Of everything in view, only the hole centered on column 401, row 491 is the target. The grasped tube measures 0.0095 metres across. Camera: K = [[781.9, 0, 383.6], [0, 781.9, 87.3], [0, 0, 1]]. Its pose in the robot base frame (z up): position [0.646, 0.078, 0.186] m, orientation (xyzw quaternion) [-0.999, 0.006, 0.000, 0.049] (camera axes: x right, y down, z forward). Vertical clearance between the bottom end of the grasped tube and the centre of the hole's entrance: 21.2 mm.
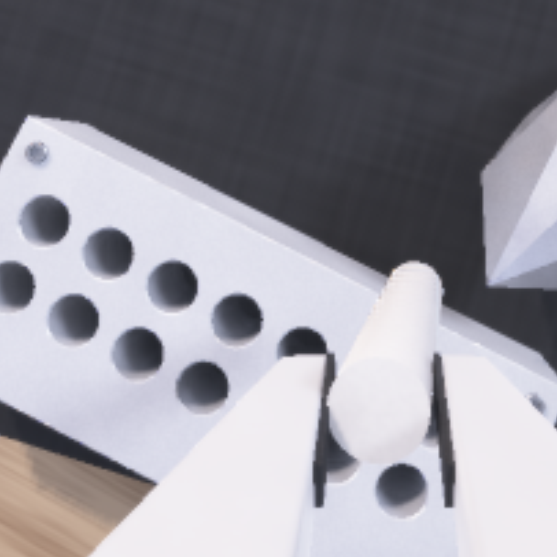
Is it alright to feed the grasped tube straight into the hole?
Not yet. Swing the grasped tube's rear end 5.3° right, pivoting on its tip. Shift the grasped tube 1.8 mm left and 41.2 mm down in the image. Then slide it straight in.
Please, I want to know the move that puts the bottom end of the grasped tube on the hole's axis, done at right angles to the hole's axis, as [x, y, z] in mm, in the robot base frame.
[-2.3, -41.2, 0.0]
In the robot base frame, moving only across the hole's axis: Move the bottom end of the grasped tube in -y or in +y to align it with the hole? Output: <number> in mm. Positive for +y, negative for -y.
-41.2
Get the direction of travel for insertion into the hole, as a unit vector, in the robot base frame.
[0.00, 0.00, -1.00]
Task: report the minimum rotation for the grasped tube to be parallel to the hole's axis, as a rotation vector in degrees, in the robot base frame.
[-1, 5, 0]
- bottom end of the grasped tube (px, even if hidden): [414, 289]
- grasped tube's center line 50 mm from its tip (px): [389, 373]
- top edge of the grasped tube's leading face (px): [414, 264]
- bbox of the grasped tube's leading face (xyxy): [389, 264, 439, 314]
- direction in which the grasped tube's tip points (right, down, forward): [0.09, 0.08, 0.99]
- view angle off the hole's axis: 21.7°
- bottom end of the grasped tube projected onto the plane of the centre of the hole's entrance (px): [410, 272]
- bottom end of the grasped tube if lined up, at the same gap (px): [404, 545]
